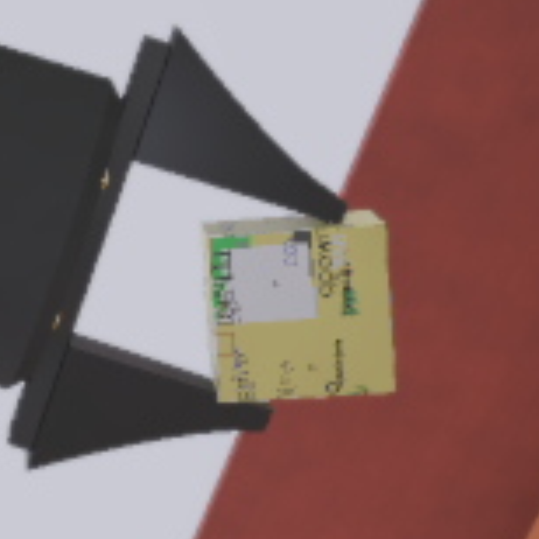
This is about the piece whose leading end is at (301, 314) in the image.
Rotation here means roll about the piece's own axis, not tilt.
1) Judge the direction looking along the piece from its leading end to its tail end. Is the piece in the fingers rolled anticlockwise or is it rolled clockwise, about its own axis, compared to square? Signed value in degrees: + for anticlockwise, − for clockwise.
23
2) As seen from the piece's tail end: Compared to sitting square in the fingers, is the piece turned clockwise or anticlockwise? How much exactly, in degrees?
23° clockwise
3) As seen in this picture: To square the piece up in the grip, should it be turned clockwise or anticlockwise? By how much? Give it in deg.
23° clockwise
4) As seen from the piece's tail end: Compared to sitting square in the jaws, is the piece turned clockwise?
Yes
